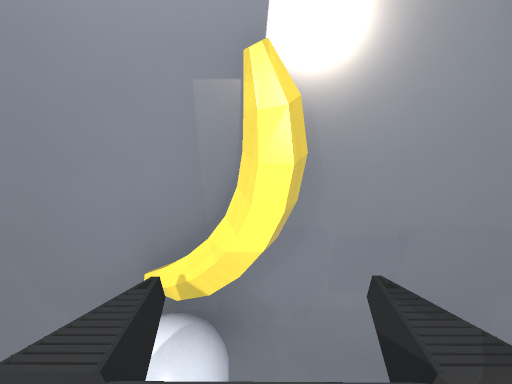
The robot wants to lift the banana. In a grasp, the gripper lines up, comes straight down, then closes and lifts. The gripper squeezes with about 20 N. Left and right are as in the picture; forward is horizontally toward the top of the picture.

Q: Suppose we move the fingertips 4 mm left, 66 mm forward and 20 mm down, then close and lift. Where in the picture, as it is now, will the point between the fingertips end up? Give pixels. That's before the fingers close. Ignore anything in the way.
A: (257, 133)

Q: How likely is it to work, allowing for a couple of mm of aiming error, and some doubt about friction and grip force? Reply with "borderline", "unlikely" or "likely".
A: likely

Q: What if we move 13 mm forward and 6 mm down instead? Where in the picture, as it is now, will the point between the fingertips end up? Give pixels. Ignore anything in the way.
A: (265, 257)

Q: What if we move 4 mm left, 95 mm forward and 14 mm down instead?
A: (258, 54)

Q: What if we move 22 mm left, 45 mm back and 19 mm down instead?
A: (226, 313)

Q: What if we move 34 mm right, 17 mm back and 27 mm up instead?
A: (348, 369)

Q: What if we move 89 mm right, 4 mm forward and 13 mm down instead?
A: (447, 262)

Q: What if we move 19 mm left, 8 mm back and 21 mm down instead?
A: (229, 264)

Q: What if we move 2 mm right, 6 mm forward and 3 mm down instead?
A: (269, 273)
